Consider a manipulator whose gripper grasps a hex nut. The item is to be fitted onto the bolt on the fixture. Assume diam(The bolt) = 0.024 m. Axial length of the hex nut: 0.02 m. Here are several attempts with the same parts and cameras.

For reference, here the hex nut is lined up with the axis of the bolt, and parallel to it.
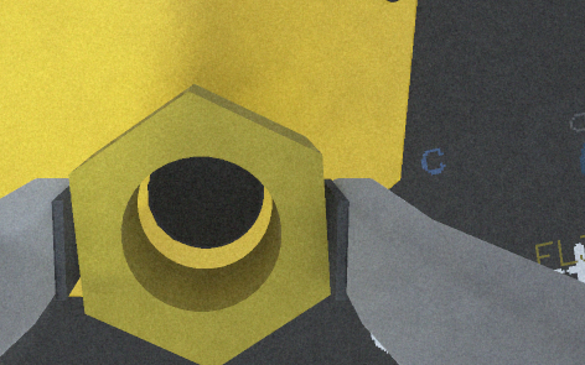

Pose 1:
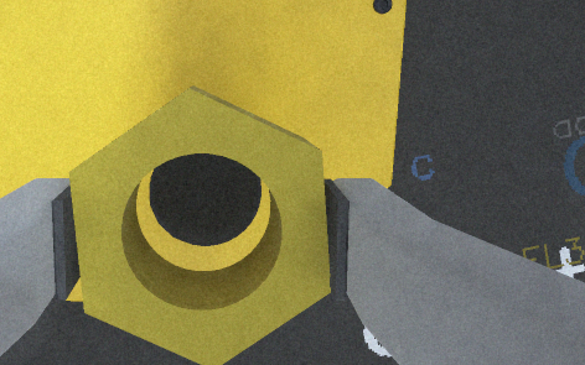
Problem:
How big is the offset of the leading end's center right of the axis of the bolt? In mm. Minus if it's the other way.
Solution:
0

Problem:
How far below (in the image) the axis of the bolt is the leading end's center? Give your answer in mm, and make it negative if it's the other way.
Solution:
0

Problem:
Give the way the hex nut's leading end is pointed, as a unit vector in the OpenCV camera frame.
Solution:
[-0.02, -0.12, 0.99]

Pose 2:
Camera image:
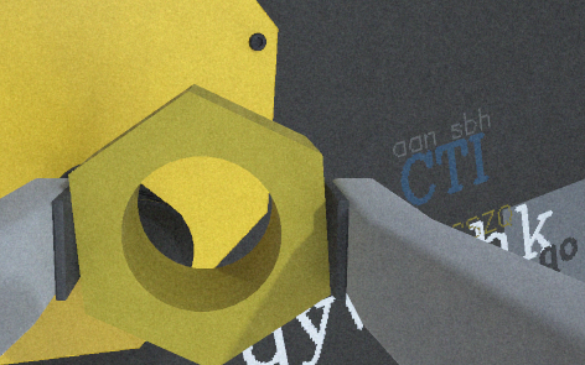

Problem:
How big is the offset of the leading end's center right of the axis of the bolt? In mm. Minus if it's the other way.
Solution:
9

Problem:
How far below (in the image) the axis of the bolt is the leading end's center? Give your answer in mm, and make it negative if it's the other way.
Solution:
-13

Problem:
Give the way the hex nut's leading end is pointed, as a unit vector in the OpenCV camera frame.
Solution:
[0.00, -0.16, 0.99]
